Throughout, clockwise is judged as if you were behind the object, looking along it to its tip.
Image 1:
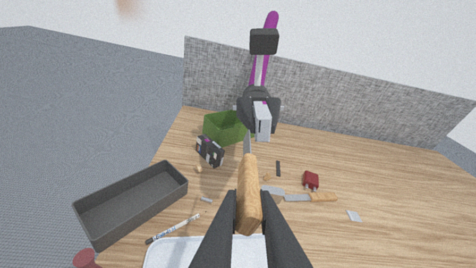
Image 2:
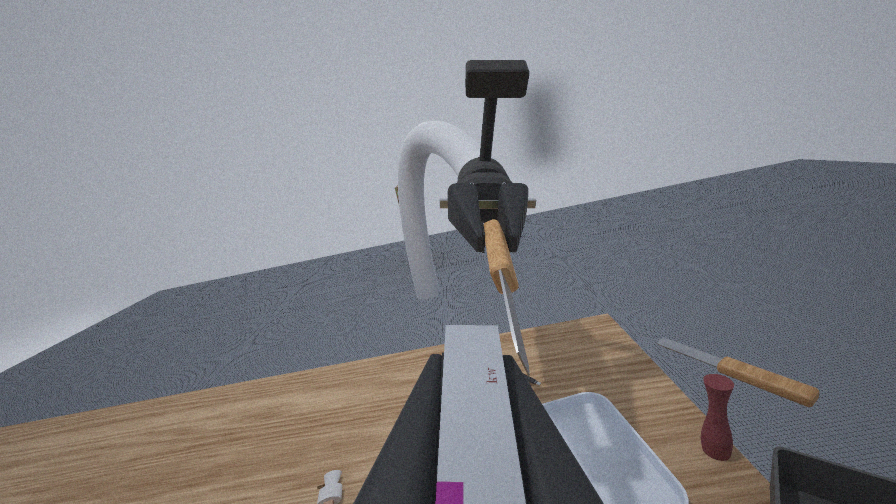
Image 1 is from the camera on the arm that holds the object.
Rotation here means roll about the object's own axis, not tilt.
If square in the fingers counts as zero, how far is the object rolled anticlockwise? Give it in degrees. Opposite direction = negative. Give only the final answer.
-24
